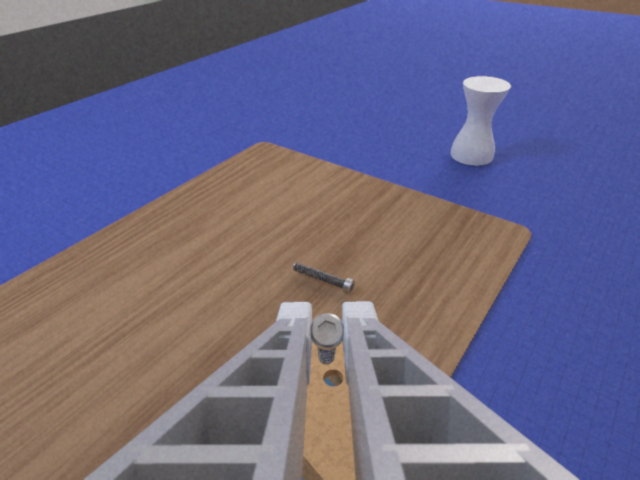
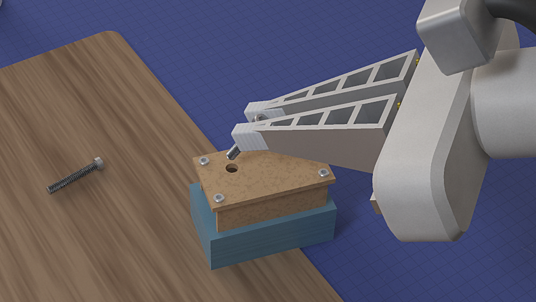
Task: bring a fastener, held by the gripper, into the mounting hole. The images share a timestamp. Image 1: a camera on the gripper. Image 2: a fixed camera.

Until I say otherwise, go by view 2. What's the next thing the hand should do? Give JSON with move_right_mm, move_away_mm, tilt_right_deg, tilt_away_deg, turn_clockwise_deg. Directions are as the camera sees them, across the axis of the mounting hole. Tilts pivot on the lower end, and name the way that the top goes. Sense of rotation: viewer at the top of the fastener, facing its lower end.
{"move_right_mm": 0.8, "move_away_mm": 2.3, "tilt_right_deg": -26, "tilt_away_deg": 11, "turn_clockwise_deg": 0}

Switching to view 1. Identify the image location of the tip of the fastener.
(326, 356)

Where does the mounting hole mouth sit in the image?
(333, 377)

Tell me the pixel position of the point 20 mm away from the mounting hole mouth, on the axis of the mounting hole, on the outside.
(333, 342)

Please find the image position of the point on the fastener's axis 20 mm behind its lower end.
(326, 344)

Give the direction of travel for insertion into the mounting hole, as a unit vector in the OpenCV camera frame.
[0.02, 0.79, 0.62]

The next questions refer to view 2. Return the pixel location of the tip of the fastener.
(230, 156)

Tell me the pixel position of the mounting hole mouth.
(231, 168)

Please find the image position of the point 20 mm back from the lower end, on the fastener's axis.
(245, 138)

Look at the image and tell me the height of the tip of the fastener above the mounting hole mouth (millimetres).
13

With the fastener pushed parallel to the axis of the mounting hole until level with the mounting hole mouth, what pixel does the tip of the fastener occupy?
(230, 170)

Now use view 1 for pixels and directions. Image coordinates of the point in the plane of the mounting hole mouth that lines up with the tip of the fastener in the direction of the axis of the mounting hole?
(326, 378)

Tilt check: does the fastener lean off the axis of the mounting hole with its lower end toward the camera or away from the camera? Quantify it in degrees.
28° away

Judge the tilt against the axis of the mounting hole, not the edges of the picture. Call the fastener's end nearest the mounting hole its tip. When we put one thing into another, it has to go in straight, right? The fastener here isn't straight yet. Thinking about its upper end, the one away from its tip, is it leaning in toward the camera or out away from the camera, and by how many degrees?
In toward the camera, 28 degrees.
